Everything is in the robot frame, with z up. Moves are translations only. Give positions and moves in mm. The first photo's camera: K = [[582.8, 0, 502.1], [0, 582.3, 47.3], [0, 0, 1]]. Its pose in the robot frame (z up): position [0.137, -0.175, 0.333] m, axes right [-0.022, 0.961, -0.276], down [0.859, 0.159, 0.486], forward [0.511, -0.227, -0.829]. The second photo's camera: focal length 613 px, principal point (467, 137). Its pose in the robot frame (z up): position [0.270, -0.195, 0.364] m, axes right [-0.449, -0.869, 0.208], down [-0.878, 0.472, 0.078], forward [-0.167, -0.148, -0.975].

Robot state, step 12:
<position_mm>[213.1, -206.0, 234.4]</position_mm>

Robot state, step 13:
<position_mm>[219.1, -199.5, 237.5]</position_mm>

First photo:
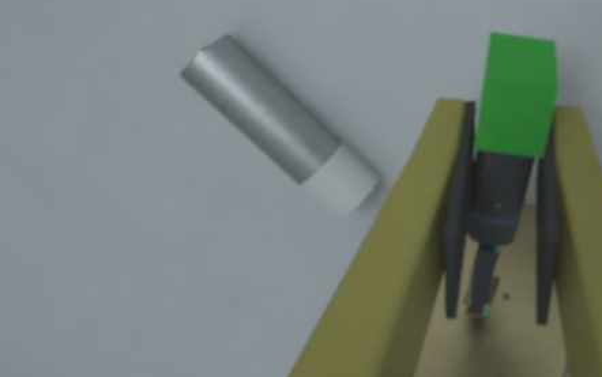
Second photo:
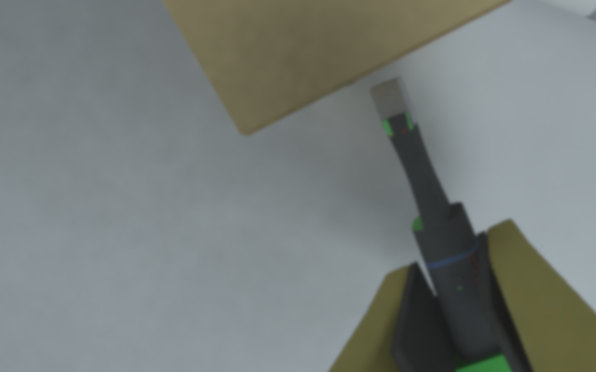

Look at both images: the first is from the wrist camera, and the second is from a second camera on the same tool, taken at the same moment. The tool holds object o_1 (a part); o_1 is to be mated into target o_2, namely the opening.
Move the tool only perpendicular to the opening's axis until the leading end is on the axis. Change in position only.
[0.0, -0.7, -5.7]
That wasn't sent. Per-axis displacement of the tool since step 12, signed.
[6.0, 6.5, 3.1]
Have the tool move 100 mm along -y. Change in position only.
[0.0, -100.0, 0.0]
